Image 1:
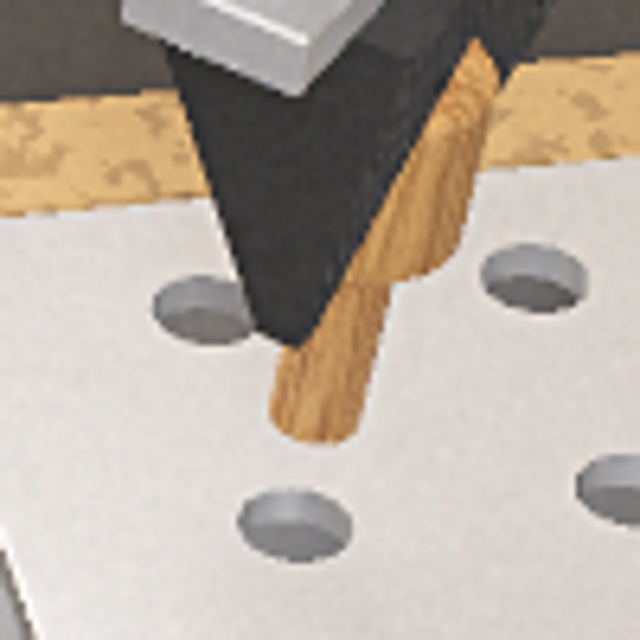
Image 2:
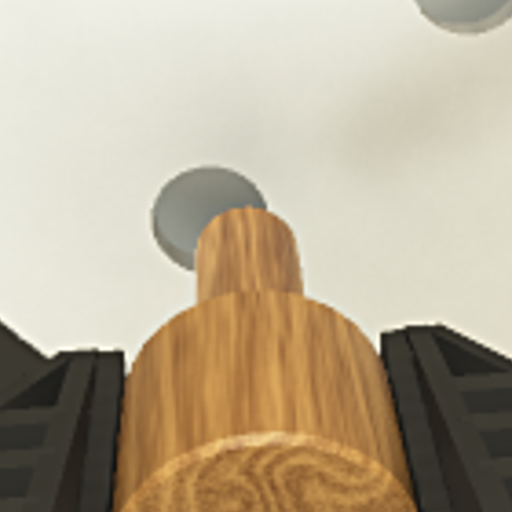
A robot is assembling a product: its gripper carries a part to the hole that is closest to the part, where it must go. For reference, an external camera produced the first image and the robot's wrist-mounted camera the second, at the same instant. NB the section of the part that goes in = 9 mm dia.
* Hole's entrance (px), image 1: (295, 525)
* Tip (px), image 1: (313, 414)
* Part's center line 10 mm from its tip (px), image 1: (333, 330)
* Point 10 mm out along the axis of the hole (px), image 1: (308, 441)
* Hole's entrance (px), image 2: (210, 221)
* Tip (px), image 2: (247, 252)
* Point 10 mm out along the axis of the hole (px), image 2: (210, 265)
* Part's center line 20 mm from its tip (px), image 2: (255, 380)
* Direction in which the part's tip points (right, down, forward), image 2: [-0.11, -0.48, 0.87]
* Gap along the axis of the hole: 0.010 m
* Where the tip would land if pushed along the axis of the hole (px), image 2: (244, 207)
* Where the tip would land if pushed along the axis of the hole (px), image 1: (300, 502)
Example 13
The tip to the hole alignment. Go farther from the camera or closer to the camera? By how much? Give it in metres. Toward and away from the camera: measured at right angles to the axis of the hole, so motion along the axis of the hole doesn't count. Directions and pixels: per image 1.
0.004 m closer
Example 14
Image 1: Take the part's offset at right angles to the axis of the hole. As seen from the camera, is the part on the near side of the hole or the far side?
far
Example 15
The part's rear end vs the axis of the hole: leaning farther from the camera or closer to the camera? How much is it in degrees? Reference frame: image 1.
1 deg closer
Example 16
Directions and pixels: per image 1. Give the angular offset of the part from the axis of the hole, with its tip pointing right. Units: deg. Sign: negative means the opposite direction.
-4
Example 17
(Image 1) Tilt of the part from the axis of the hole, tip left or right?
Left
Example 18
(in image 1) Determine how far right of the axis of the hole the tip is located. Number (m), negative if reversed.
0.000
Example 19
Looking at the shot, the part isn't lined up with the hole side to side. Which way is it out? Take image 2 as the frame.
Right
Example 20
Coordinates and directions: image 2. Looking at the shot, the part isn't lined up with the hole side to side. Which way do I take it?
Left
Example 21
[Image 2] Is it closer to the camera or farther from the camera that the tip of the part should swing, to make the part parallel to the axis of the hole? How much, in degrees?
4 deg farther
